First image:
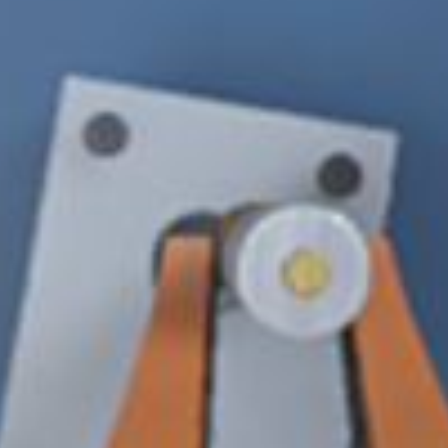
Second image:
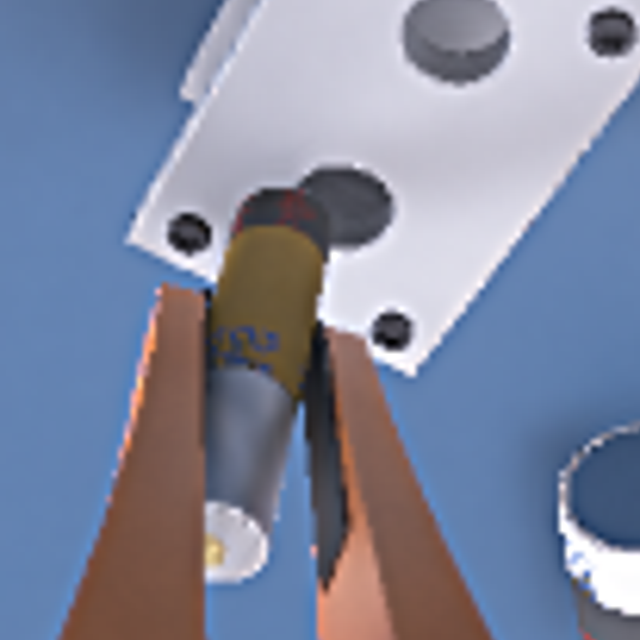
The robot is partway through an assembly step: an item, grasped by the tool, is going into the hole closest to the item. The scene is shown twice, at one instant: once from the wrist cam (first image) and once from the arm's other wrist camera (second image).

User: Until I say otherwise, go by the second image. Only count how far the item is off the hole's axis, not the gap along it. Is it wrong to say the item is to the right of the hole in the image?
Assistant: Yes

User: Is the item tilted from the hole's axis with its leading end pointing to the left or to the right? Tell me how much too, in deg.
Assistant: 0 degrees
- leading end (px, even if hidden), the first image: (257, 251)
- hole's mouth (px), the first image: (202, 264)
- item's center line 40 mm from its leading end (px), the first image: (298, 270)
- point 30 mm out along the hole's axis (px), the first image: (220, 279)
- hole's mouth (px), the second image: (342, 209)
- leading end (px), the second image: (284, 225)
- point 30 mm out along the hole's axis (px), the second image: (302, 409)
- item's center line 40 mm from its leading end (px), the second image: (214, 510)
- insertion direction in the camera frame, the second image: [0.19, -0.54, 0.82]
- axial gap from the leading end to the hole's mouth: 3.6 mm
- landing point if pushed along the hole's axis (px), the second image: (289, 204)
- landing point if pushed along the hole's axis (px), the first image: (254, 250)

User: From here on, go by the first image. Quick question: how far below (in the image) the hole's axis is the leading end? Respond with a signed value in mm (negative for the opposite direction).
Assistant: -1.5

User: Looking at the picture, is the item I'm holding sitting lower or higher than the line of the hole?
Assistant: higher
